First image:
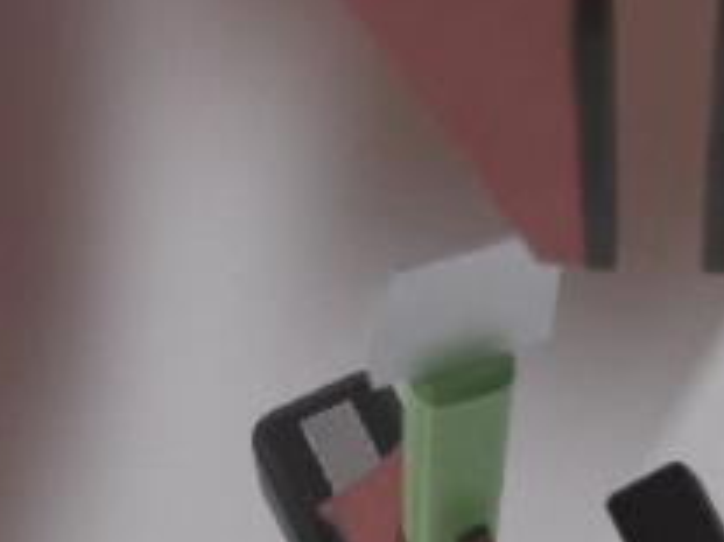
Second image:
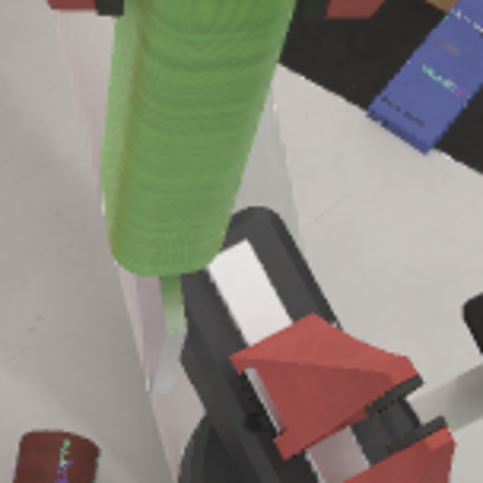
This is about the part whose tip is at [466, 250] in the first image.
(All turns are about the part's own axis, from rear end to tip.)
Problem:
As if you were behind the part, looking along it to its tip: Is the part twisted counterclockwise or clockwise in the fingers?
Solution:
Counterclockwise
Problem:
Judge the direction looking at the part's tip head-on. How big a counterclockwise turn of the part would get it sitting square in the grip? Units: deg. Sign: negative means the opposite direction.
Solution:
9.0
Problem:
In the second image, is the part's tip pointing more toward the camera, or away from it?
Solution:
Away
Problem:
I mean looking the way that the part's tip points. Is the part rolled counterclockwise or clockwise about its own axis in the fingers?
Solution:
Counterclockwise
